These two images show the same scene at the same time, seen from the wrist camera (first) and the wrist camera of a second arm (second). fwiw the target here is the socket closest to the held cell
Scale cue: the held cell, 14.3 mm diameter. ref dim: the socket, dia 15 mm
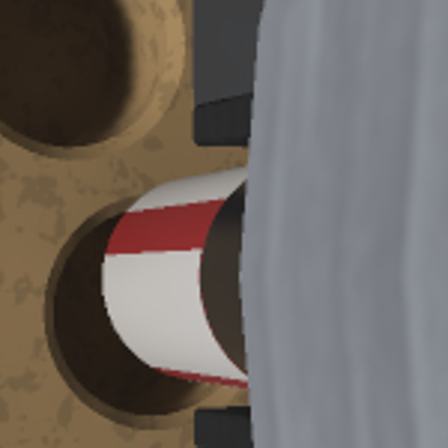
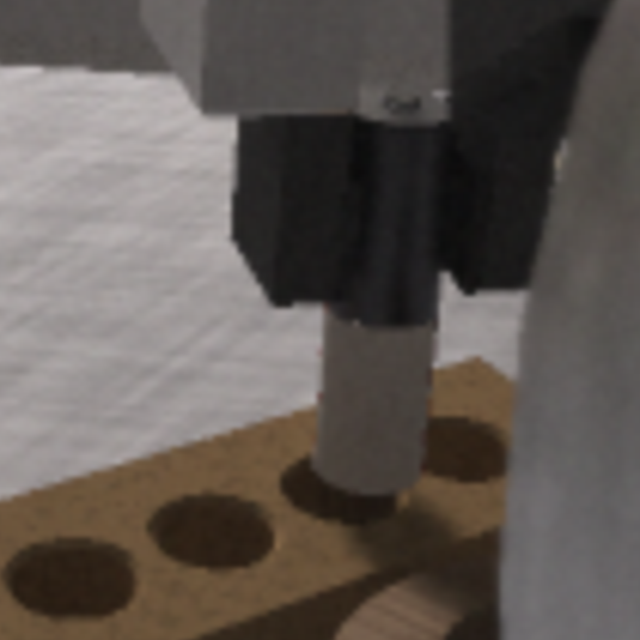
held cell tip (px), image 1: (200, 278)
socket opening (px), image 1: (158, 311)
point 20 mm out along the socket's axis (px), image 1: (266, 316)
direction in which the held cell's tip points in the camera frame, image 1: [-0.36, 0.00, 0.93]
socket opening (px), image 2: (344, 487)
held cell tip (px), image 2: (368, 469)
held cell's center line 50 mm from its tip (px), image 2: (399, 105)
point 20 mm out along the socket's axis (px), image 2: (358, 358)
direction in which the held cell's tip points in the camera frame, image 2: [-0.14, 0.84, 0.53]
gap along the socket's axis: 3.8 mm
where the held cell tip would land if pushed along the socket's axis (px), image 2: (365, 493)
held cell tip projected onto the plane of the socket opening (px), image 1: (182, 278)

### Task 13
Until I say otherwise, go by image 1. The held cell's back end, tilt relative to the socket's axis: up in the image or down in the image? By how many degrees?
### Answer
0 degrees

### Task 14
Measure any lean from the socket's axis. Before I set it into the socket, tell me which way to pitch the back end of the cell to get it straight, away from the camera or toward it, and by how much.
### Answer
Away from the camera by 4°

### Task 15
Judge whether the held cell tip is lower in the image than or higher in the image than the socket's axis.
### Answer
higher

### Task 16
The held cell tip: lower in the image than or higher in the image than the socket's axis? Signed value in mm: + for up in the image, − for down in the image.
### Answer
2.4

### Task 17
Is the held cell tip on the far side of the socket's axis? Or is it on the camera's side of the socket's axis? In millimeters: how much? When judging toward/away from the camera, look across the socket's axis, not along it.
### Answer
far side, 1.7 mm
